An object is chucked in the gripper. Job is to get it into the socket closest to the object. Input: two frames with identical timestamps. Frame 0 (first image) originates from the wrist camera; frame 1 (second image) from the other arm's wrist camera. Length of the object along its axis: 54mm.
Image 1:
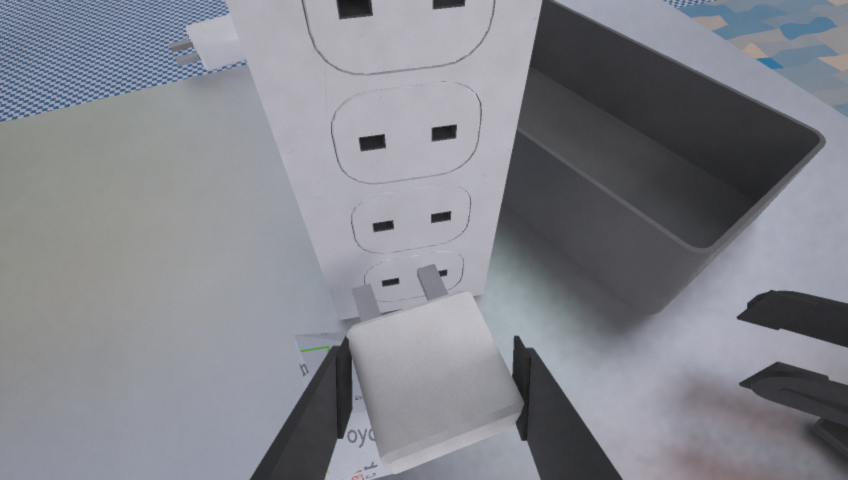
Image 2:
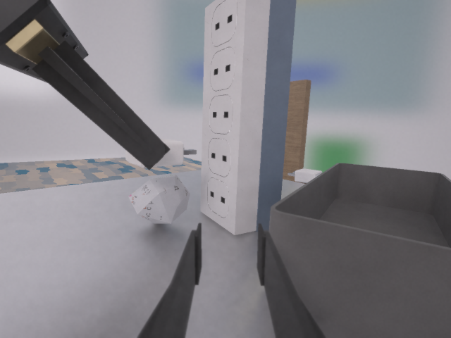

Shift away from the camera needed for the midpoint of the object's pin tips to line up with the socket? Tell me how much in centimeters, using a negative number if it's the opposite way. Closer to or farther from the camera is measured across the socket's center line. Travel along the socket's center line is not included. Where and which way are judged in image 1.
0.65
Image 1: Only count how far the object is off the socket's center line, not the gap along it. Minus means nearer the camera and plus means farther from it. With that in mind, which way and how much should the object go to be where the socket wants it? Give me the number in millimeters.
+6.5 mm
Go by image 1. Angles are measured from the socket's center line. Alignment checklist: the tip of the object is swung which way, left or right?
left
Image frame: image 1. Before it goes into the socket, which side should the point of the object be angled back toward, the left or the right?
It should be angled back toward the right.
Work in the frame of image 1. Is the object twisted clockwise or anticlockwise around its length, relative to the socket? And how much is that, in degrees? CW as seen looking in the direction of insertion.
0°
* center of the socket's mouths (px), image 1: x=412, y=221
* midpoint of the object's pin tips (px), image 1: x=393, y=278
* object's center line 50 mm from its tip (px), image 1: x=450, y=429
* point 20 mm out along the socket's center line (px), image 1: x=422, y=265
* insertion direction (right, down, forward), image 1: [-0.20, -0.79, 0.58]
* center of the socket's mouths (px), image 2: x=218, y=157
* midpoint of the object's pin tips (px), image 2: x=188, y=150
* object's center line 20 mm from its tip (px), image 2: x=169, y=151
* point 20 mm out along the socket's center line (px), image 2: x=200, y=157
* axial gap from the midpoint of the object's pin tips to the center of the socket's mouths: 2.68 cm
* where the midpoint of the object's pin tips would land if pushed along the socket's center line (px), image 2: x=213, y=150
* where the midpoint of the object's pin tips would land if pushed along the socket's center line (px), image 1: x=382, y=216
